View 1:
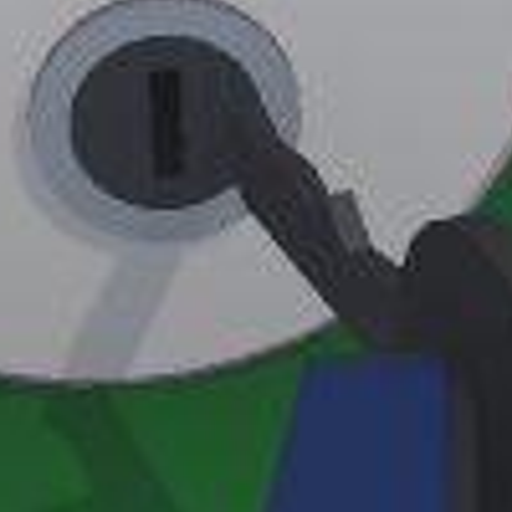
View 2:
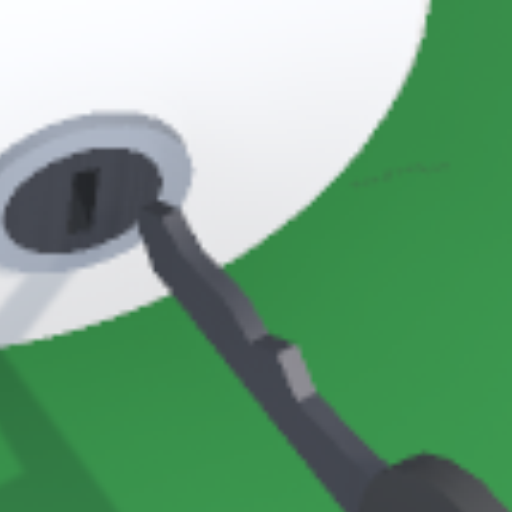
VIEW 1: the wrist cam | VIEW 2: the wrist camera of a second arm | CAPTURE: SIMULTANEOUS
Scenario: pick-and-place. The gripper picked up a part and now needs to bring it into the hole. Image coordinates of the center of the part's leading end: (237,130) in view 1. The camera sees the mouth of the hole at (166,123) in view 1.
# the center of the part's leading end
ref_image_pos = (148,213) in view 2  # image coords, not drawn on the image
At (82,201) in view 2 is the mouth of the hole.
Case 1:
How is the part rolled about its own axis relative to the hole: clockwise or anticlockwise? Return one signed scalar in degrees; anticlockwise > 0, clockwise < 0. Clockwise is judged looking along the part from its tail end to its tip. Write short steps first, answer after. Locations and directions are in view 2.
Across its tip, its midline runs from (138,217) to (157,208)
Matched to the hole, that would run from (138,217) to (157,208)
So it's rolled about 0°
Final answer: 0

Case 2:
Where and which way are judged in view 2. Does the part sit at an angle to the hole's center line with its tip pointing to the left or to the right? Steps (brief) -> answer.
Tip at (148,213)
30 mm back along its center line: (351,467)
If it were straight, that would be at (260,500)
The difference has a component of 97.9 px to the right
At about 12.48 px/mm, that's 97.9 / 12.48 = 7.8 mm
Its tail end leans asin(7.8 / 30) = 15° that way, so its tip points to the left
Final answer: Left

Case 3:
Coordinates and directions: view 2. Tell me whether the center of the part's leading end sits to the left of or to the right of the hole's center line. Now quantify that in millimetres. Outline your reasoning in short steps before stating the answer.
Tip at (148,213), hole at (82,201)
Gap along the axis ≈ 2.9 mm
Pushed straight in, it lands at (138,188)
Its miss has a component of 56.9 px to the right
Scale that way ≈ 11.46 px/mm
Offset = 56.9 / 11.46 = 5.0 mm
Final answer: 5.0 mm right
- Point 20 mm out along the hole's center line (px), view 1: (182,251)
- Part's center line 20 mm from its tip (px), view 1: (340,247)
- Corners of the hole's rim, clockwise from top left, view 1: (148,70), (180,68), (184,176), (153,178)
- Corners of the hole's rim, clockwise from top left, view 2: (73,172), (99,167), (91,230), (66,235)
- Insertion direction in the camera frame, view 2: [-0.24, -0.79, 0.56]
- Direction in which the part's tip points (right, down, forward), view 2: [-0.50, -0.71, 0.50]
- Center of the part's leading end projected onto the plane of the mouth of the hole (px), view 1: (234,114)
